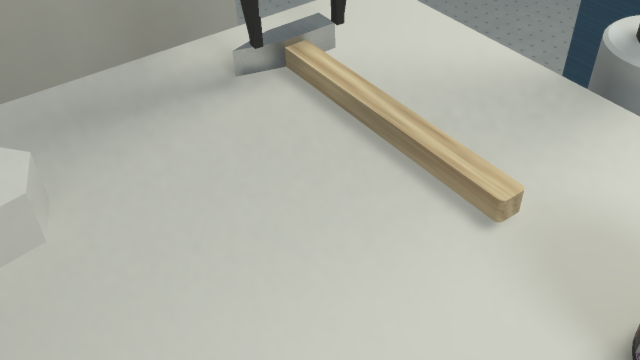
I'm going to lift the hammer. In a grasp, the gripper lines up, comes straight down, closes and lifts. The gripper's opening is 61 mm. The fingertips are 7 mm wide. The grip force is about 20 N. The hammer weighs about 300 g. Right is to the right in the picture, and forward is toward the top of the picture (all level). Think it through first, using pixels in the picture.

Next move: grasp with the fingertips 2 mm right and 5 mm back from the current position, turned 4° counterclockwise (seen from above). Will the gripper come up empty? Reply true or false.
Open fingertips: [264, 48] and [334, 25]
Their height above the table: 27 mm
Way in: clear.
Between the pads: nothing. They close 11 mm short of it.
Answer: true
